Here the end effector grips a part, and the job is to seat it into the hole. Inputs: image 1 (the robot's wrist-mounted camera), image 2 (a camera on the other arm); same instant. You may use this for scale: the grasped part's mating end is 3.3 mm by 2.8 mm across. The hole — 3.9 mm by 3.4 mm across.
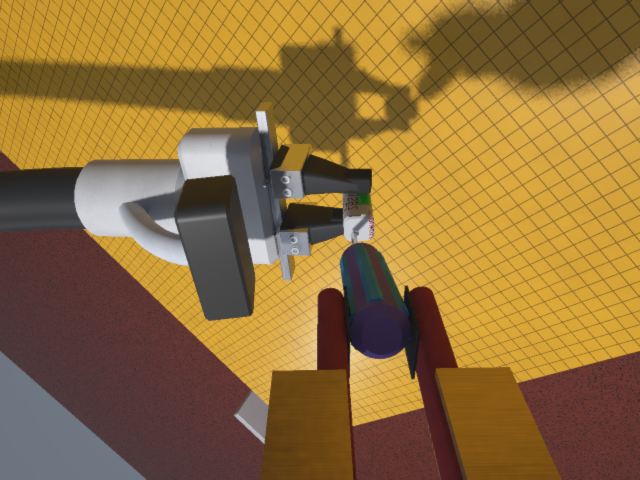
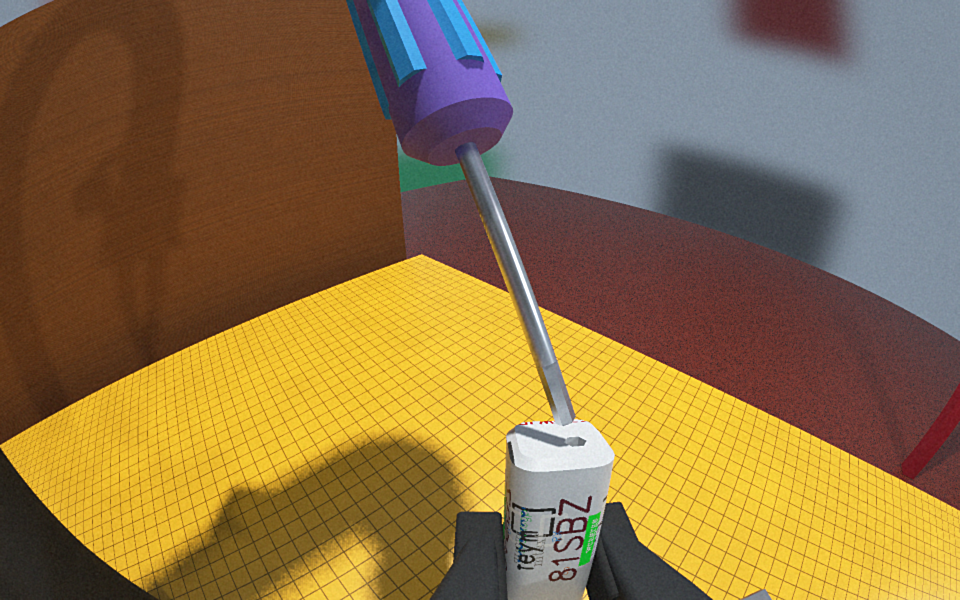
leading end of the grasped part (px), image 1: [353, 235]
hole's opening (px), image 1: [355, 233]
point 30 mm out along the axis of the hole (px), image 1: [358, 269]
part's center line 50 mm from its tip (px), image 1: [361, 264]
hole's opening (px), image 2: [575, 441]
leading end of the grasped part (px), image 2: [566, 421]
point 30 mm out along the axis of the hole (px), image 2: [585, 251]
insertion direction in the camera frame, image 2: [0.00, 1.00, 0.09]
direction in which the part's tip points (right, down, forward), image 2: [0.35, 0.94, 0.04]
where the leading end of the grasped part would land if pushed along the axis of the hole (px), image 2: [564, 446]
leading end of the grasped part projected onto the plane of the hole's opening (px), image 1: [352, 230]

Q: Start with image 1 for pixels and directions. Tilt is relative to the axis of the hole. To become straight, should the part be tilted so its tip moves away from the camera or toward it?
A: It should be tilted so its tip moves toward the camera.

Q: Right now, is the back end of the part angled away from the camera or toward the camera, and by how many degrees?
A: Toward the camera, 20 degrees

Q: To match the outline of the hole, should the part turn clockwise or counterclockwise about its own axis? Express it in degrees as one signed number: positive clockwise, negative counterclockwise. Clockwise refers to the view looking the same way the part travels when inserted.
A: -4

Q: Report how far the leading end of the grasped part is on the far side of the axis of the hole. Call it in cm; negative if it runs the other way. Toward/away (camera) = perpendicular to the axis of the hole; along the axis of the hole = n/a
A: -0.23

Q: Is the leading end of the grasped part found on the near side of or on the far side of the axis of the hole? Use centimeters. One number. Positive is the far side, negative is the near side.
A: -0.23

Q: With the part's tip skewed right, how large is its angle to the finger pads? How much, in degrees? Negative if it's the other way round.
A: 0
